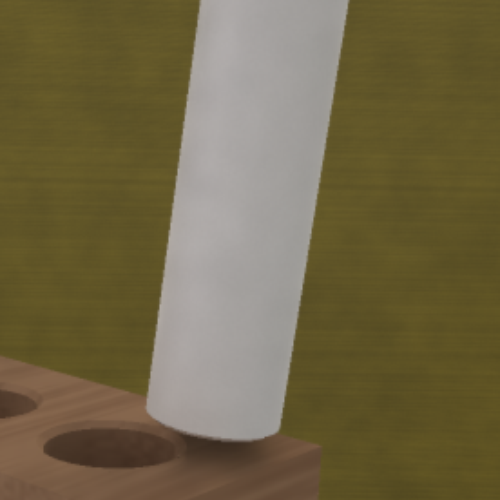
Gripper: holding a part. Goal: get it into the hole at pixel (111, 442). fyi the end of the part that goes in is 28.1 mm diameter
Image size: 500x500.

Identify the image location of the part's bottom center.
[212, 420]
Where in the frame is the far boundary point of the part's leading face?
[210, 403]
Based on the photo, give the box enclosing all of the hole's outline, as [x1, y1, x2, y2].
[43, 422, 179, 465]
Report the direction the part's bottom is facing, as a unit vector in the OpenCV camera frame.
[-0.12, 0.96, 0.24]
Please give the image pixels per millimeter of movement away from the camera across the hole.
1.5
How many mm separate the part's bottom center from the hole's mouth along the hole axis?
5.5 mm
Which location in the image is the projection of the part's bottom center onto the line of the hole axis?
[112, 417]
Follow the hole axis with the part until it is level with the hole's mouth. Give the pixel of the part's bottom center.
[210, 445]
